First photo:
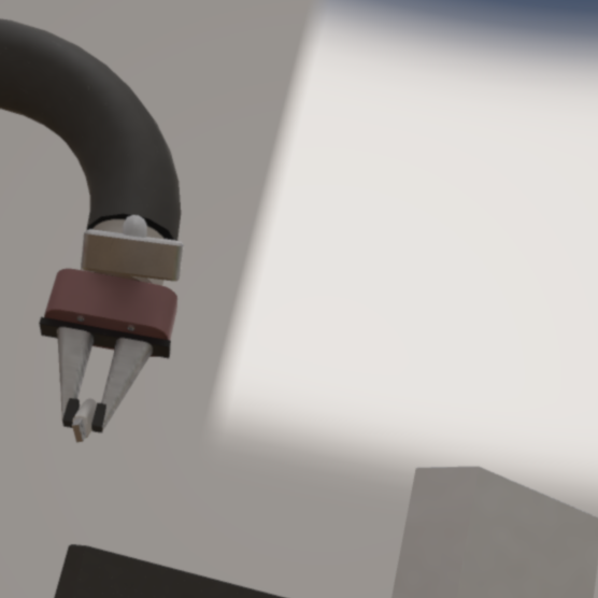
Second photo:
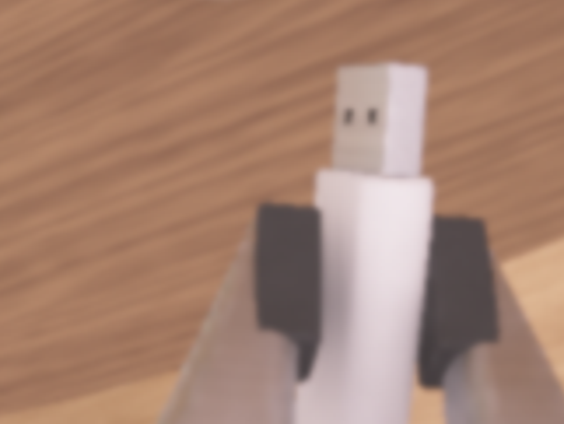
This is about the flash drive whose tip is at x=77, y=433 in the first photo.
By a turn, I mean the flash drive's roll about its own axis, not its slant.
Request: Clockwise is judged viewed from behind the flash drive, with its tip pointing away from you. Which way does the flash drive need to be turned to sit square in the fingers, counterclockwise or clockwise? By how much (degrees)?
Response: counterclockwise, 21°
